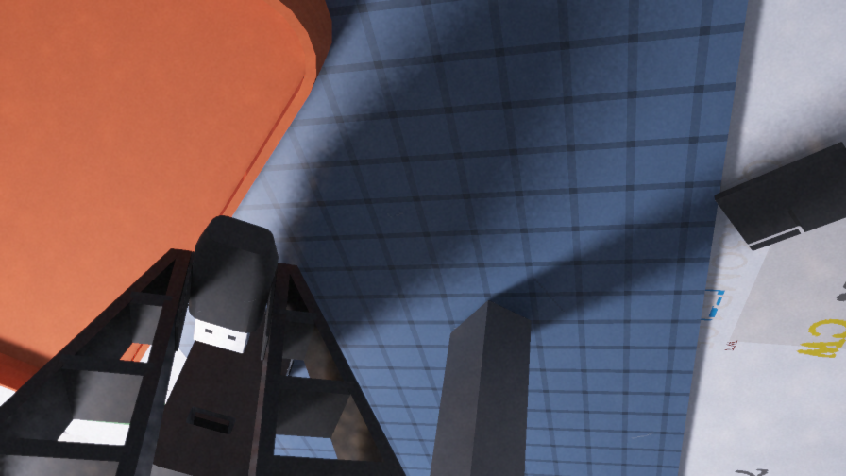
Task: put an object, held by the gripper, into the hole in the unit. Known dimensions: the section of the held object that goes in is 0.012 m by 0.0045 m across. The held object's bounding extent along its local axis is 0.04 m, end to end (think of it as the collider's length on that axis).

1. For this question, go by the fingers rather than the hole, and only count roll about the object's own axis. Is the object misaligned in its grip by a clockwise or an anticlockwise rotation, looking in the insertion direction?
Clockwise
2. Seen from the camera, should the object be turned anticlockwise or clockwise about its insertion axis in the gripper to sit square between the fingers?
Anticlockwise
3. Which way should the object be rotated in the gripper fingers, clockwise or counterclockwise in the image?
Counterclockwise
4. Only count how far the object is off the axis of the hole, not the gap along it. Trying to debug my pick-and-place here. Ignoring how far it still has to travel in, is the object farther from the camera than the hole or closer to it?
Farther
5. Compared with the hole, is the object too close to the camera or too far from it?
Too far
